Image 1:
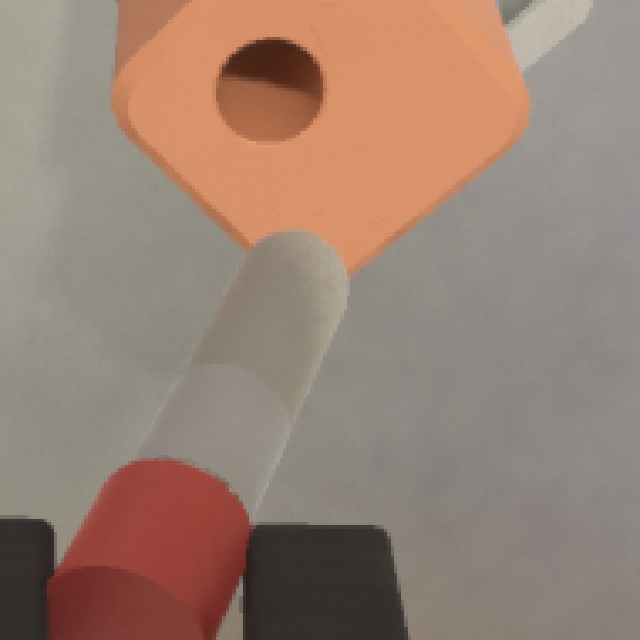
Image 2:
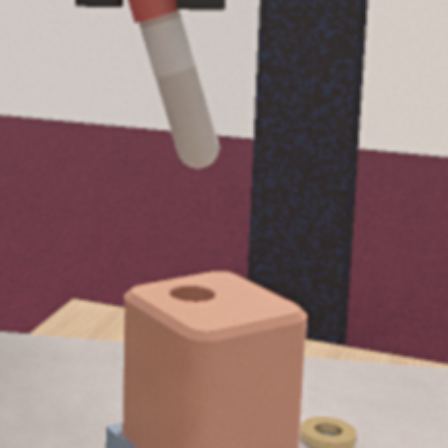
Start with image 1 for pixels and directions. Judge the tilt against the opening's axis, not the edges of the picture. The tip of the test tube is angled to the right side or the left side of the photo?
It is angled to the right side.
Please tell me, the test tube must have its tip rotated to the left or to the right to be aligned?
To the left.
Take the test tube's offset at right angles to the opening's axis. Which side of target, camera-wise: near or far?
Far.
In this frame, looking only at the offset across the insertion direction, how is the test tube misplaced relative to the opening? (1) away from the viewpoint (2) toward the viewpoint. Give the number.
1
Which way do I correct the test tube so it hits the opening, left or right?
left
